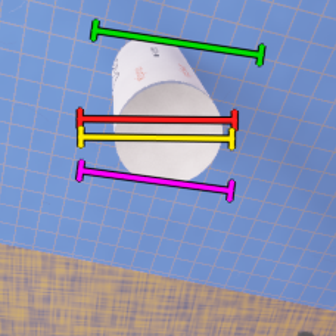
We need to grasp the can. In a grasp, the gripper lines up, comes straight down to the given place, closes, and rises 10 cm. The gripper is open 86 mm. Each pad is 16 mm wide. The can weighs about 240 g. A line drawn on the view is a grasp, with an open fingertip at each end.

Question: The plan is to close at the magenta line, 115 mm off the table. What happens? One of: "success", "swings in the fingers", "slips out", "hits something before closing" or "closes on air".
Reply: slips out
